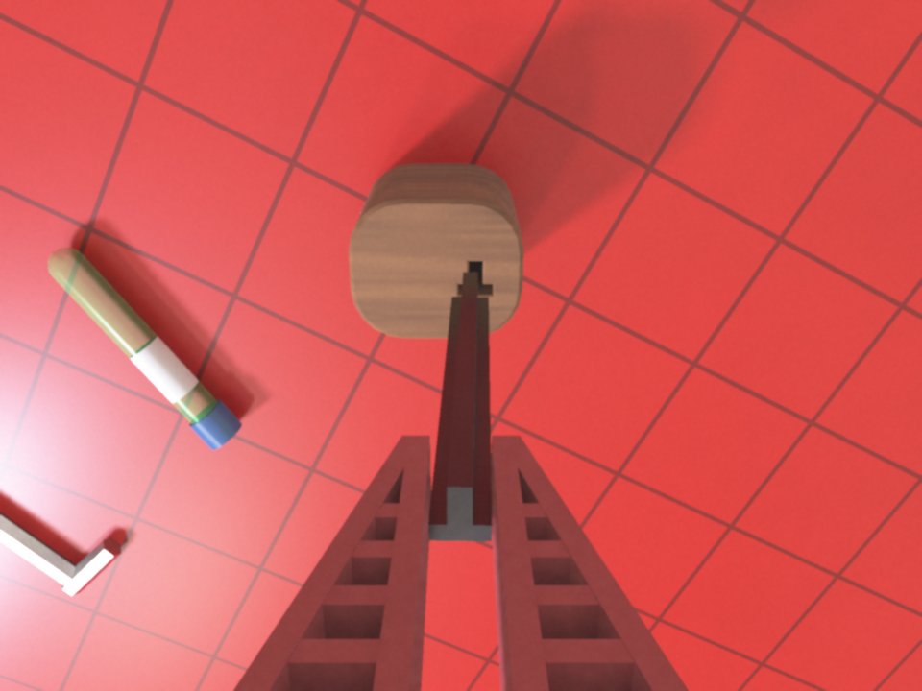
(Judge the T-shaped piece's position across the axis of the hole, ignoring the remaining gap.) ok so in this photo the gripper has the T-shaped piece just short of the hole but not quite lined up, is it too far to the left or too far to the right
too far to the left
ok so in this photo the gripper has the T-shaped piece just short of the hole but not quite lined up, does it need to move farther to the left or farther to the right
farther to the right
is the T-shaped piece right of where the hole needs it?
no
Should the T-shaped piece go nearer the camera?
No
